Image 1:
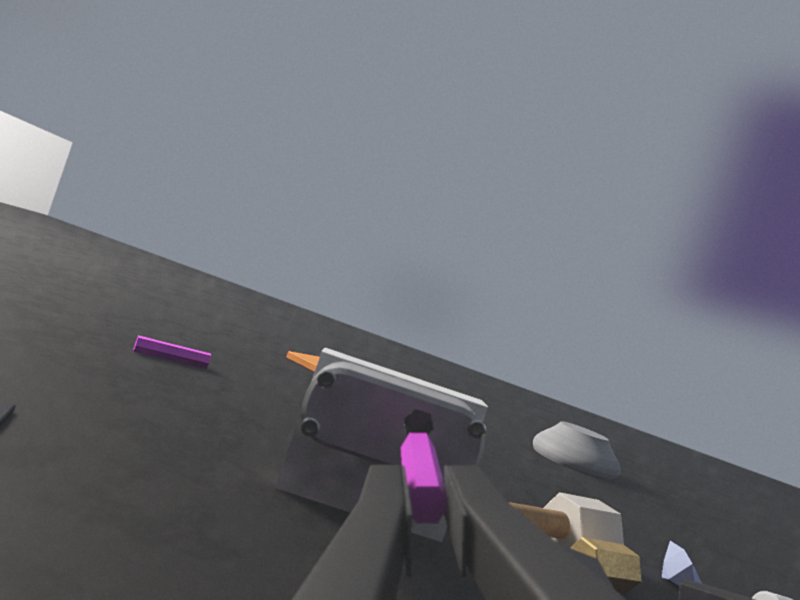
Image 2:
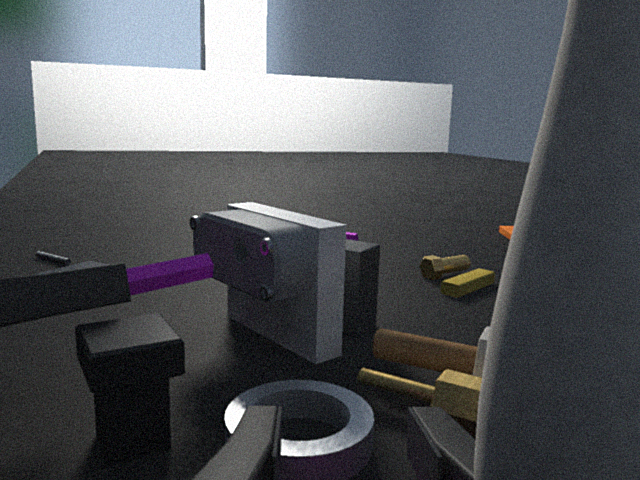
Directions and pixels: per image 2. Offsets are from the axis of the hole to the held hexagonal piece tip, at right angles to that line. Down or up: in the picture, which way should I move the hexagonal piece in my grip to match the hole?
up
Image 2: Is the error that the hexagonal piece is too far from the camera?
Yes
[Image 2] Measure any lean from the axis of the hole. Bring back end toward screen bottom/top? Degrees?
Toward screen top, 2°
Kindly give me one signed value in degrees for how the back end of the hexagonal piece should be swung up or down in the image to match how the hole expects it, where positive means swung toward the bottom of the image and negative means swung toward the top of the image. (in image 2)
-2°
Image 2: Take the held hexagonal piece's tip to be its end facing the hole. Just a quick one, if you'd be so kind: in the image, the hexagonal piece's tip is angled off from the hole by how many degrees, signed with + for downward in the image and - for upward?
-2°
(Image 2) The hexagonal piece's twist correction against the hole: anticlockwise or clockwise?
The twist correction is clockwise.
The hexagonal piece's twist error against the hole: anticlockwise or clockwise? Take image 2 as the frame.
The twist error is anticlockwise.
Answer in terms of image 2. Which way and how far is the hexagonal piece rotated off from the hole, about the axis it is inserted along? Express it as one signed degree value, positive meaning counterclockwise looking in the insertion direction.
+18°
